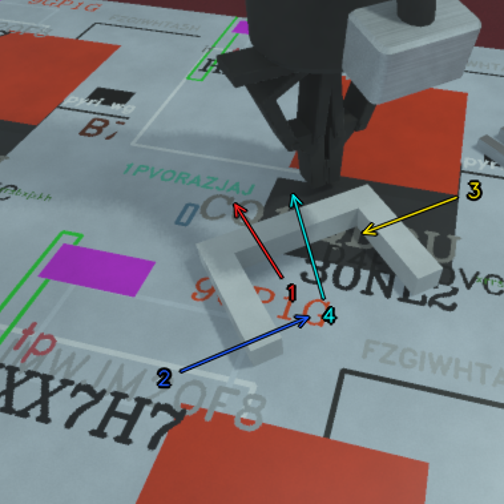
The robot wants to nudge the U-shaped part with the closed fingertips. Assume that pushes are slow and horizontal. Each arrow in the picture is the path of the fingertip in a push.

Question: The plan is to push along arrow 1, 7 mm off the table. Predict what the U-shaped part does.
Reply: It slides, and turns clockwise by about 20° (seen from above).
